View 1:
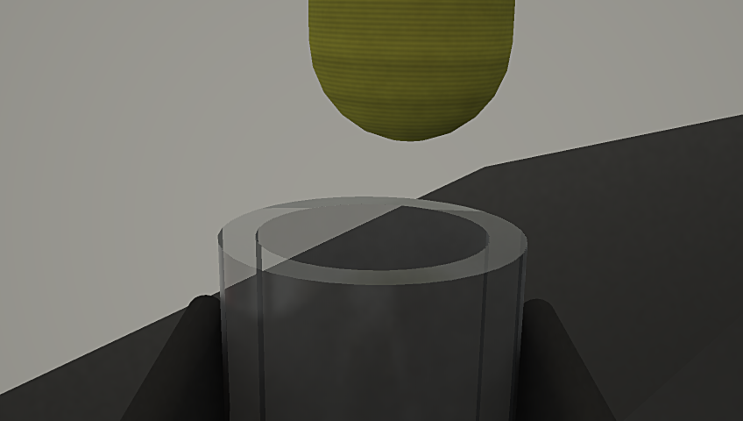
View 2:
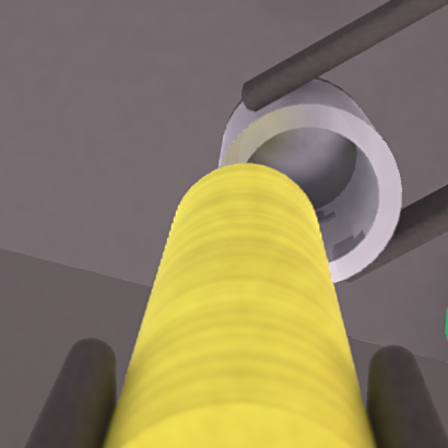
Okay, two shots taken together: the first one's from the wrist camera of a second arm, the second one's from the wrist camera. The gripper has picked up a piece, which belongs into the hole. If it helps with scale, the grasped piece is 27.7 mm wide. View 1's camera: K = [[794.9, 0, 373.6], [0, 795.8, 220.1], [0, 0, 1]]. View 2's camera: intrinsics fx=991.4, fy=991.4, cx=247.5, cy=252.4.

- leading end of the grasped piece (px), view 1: x=407, y=138
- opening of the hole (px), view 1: x=372, y=232
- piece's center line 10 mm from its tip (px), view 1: x=409, y=66
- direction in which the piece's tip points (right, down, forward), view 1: [-0.02, 0.96, 0.27]
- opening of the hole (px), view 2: x=308, y=198
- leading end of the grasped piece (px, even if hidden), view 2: x=245, y=218
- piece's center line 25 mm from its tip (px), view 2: x=245, y=254
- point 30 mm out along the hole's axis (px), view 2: x=316, y=235
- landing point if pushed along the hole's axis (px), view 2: x=246, y=206
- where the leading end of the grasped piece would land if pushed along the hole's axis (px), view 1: x=405, y=209

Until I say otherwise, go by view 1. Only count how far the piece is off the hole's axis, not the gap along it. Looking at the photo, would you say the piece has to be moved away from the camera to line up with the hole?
No

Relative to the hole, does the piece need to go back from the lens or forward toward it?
Forward toward the lens, 12.4 mm.

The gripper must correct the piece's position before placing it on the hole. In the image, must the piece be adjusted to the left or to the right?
To the left

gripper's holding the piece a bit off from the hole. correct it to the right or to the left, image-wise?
to the left

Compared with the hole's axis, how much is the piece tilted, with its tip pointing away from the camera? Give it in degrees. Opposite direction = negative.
0

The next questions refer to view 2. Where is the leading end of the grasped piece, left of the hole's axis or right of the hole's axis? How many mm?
13.1 mm left
